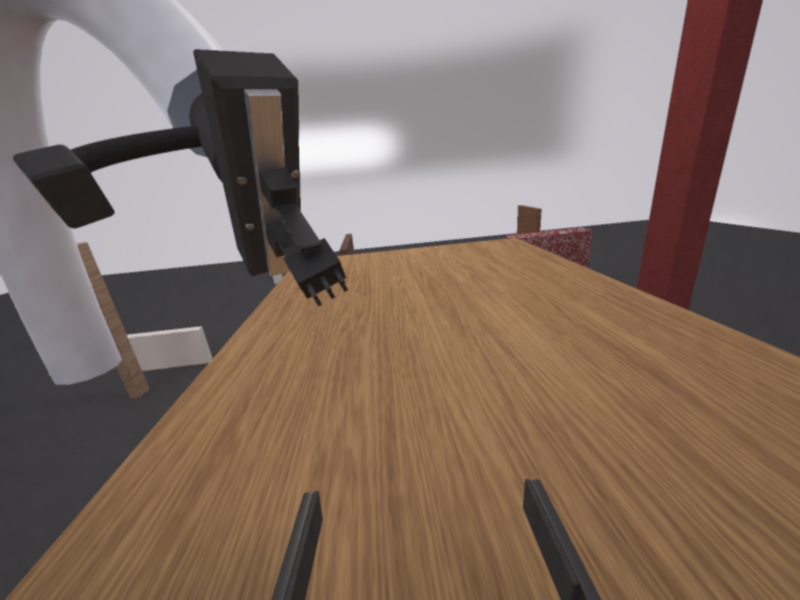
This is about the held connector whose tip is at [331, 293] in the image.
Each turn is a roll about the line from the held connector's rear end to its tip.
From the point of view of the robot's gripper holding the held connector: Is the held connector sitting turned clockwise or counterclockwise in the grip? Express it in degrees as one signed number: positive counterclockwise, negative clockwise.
-19

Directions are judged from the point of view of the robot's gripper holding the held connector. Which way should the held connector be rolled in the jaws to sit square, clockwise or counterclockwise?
Counterclockwise
